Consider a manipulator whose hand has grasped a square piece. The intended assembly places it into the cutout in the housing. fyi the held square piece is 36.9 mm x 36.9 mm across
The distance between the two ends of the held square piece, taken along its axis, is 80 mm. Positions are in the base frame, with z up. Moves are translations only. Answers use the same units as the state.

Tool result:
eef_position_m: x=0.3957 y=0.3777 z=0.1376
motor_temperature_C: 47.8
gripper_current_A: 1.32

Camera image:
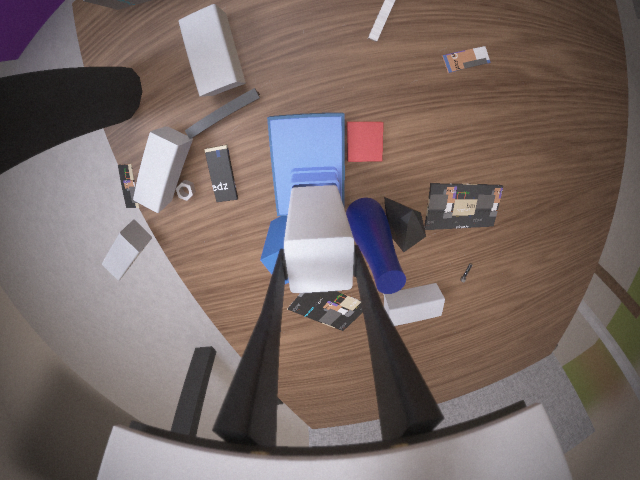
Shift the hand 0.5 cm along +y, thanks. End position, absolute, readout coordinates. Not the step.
x=0.3957 y=0.3827 z=0.1376
